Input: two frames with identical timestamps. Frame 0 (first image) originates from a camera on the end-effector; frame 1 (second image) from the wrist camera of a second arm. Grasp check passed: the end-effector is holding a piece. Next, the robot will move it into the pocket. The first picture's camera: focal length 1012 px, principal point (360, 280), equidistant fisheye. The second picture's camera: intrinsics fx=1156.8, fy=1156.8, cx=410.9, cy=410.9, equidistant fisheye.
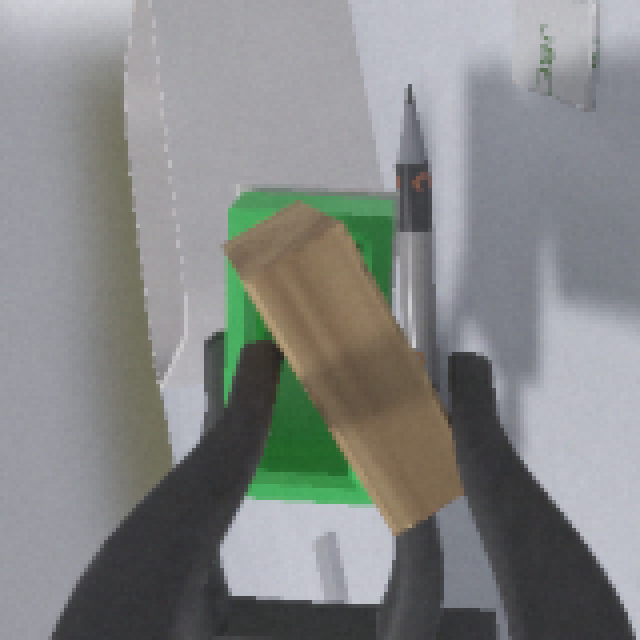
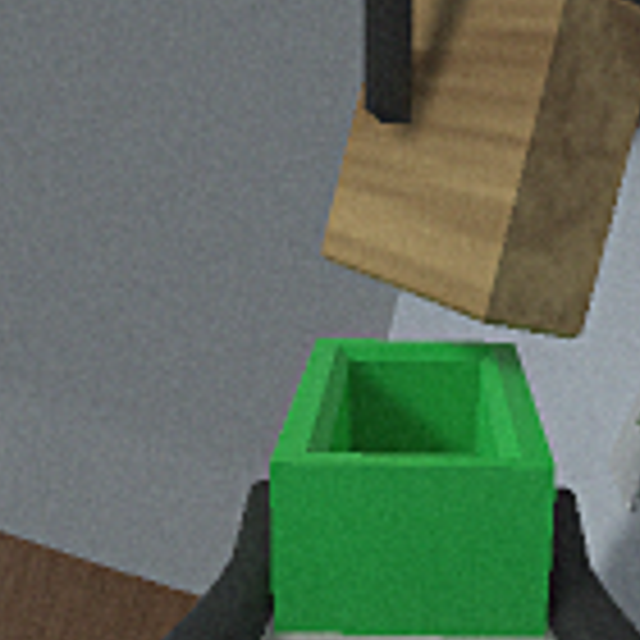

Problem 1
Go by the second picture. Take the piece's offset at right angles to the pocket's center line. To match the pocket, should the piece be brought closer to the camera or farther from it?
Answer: Closer

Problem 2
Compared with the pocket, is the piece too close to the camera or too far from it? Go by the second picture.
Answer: Too far

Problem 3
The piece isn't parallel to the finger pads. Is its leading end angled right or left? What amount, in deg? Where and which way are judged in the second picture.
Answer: Left, 13°

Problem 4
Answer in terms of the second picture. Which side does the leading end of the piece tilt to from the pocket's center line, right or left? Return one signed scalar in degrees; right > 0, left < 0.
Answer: -13

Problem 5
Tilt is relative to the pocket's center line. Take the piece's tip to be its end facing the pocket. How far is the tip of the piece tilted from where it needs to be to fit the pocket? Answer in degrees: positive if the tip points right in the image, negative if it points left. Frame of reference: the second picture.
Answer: -13°

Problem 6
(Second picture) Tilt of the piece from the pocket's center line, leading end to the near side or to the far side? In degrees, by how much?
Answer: Near side, 6°

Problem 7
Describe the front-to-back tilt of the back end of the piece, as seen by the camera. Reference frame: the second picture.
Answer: Leaning away from the camera

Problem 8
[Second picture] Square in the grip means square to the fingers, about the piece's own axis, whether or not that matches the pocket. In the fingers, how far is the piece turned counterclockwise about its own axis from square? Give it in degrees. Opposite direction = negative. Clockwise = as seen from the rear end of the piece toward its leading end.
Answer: 32

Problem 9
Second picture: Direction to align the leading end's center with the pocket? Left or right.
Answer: Left

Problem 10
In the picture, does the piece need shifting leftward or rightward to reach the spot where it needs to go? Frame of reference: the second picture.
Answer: It needs shifting leftward.

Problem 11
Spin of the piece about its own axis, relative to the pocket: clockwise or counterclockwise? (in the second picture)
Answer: Counterclockwise

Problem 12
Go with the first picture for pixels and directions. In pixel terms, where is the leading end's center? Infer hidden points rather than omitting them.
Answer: (319, 327)

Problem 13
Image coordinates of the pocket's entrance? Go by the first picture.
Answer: (304, 364)

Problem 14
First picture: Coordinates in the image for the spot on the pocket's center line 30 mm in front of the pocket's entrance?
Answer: (291, 421)

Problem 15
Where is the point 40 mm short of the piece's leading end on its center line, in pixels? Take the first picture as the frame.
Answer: (365, 382)

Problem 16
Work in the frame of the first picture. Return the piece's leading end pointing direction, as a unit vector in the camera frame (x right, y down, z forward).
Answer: [-0.20, -0.15, 0.97]

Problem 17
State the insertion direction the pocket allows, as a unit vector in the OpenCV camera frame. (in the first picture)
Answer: [0.02, -0.24, 0.97]

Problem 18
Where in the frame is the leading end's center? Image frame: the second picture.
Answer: (438, 296)

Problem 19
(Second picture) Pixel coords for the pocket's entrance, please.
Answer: (414, 391)

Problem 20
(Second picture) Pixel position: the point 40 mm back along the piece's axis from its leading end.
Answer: (508, 19)

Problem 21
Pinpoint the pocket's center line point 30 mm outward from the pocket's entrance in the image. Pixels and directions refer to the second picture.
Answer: (419, 164)

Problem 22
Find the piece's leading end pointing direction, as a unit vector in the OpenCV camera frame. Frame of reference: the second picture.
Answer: [-0.24, 0.95, 0.19]

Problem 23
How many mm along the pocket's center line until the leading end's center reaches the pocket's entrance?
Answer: 11 mm

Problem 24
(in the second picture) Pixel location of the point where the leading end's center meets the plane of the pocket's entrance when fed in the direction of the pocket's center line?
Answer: (436, 371)

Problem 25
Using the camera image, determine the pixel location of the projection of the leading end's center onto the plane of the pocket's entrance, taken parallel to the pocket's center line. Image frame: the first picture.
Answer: (322, 311)

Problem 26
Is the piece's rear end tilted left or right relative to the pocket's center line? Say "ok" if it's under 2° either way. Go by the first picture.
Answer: Right

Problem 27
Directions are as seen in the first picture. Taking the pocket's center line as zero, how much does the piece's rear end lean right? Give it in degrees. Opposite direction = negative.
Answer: 12

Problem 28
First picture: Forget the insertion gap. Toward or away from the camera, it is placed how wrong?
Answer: Too much toward the camera
